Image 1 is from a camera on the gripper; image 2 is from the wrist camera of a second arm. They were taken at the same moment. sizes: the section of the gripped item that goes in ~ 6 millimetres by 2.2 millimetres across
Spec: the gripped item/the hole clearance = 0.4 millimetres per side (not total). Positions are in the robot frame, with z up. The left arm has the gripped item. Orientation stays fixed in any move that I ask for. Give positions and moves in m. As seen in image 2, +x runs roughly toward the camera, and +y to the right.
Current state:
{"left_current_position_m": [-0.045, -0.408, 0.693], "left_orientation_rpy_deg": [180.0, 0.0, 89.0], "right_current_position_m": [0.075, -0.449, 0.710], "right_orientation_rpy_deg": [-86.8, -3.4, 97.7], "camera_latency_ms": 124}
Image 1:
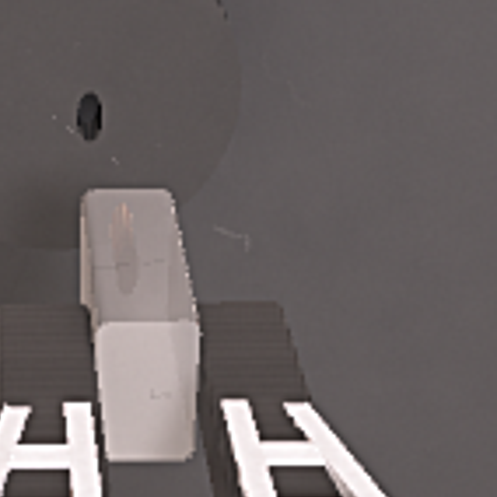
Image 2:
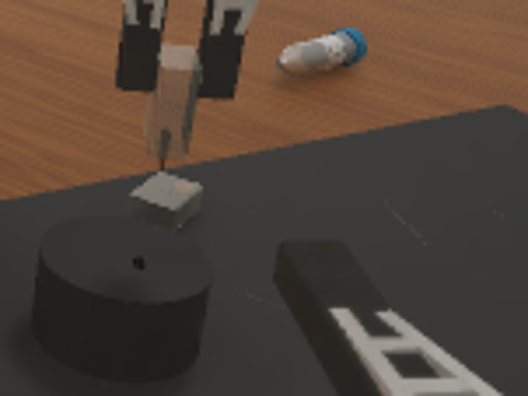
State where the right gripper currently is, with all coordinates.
[0.075, -0.449, 0.710]
